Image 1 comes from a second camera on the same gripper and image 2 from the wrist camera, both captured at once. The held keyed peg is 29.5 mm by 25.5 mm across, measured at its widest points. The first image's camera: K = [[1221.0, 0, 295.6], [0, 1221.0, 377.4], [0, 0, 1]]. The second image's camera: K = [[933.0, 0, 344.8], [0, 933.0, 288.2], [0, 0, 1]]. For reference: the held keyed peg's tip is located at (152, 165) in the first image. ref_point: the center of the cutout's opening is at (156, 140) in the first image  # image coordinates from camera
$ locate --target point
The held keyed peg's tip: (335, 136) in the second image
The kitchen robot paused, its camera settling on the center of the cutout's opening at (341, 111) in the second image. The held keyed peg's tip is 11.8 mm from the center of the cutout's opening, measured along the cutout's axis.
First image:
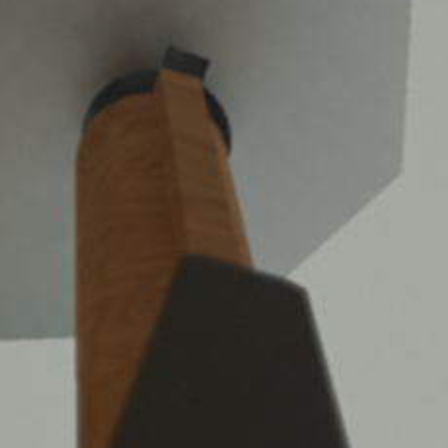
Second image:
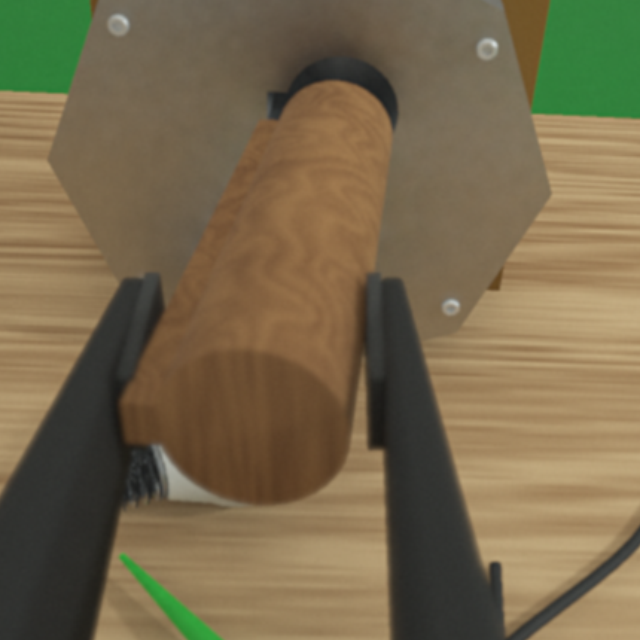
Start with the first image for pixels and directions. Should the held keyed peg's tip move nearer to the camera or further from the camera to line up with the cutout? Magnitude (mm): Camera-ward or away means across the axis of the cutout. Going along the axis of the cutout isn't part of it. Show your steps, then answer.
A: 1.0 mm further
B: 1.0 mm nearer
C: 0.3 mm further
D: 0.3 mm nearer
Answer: The first image: tip at (152, 165), cutout at (156, 140)
The second image: tip at (335, 136), cutout at (341, 111)
Let g be the gap along the axis, d the offset away from the first image's camera, and s the offset to the right in the first image
s ≈ -0.6 mm
In the first image it looks 4.2 mm out along the axis: 0.43 g + 0.9 d = 4.2
In the second image it looks 5.6 mm out along the axis: 0.4 g - 0.32 d - 0.86 s = 5.6
Solving: g = 11.9 mm, d = -1.0 mm
Final answer: A

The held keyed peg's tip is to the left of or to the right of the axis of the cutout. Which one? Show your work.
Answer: Tip at (152, 165), cutout at (156, 140)
Gap along the axis ≈ 11.8 mm
Pushed straight in, it lands at (153, 135)
Its miss has a component of 3.7 px to the left
Scale that way ≈ 5.72 px/mm
Offset = 3.7 / 5.72 = 0.6 mm
Final answer: left

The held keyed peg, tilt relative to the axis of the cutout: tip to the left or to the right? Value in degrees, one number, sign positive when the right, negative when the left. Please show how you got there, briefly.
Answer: Tip at (152, 165)
30 mm back along its center line: (162, 251)
If it were straight, that would be at (147, 257)
The difference has a component of 14.4 px to the right
At about 6.79 px/mm, that's 14.4 / 6.79 = 2.1 mm
Its tail end leans asin(2.1 / 30) = 4° that way, so its tip points to the left
Final answer: -4

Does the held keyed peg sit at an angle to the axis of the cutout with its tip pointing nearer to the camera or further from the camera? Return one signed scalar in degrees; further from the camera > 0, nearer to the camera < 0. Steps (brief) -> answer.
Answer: If it were straight, the held keyed peg would be seen about 26° from end-on
It's seen about 25° from end-on
Its tail end leans 26 - 25 = 1° nearer to the camera, so its tip points further from the camera
Final answer: +1

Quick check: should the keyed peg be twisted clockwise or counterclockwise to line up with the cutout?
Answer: clockwise
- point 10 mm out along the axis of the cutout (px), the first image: (155, 166)
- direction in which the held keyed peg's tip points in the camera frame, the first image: [-0.15, -0.57, 0.81]
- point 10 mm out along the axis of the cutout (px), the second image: (339, 129)
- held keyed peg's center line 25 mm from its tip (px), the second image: (321, 183)
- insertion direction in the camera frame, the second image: [0.05, -0.56, 0.83]
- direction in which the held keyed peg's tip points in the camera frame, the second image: [0.09, -0.51, 0.86]
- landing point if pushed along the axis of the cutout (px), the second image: (337, 115)

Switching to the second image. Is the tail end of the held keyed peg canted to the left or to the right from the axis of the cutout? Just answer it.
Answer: left

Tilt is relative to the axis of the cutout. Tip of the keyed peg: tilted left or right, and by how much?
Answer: Right by 3°
